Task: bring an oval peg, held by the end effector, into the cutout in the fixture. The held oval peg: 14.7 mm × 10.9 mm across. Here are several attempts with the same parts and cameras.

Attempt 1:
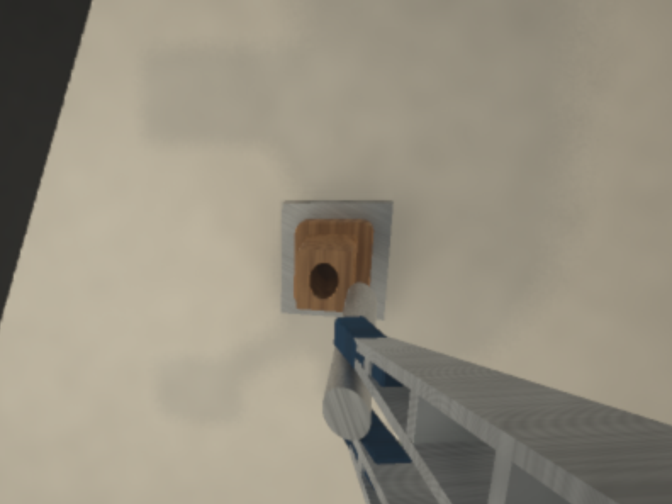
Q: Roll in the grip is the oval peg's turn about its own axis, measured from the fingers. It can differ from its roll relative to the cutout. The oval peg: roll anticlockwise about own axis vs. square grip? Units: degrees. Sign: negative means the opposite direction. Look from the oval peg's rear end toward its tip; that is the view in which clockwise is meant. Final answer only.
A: 20

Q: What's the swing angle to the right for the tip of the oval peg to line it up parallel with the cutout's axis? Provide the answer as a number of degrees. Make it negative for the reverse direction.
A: 0

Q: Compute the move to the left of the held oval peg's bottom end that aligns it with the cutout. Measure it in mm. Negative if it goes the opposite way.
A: 15.8

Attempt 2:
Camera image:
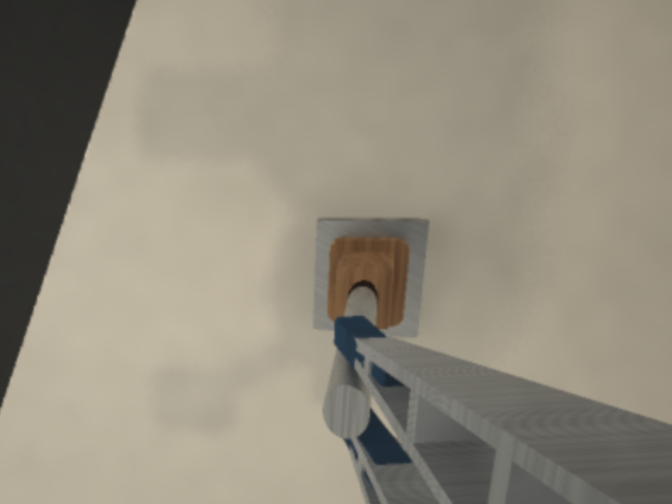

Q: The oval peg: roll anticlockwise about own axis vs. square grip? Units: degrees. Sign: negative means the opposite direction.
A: 0

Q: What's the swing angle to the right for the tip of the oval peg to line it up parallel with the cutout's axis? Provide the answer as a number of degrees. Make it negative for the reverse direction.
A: 0

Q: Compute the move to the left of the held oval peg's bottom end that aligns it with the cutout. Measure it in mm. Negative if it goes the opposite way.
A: 0.0

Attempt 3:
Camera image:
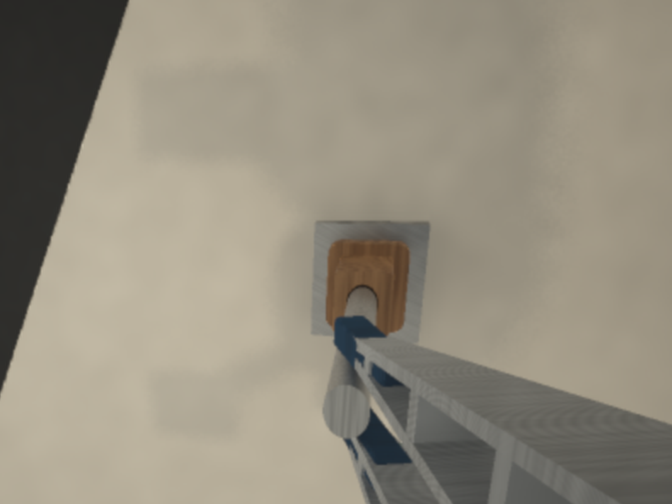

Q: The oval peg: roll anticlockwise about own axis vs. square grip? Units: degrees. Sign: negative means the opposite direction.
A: 0

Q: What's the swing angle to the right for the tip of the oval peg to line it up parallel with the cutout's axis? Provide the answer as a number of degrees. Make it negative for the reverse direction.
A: 0

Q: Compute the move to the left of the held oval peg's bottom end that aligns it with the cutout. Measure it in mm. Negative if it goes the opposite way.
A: 0.0
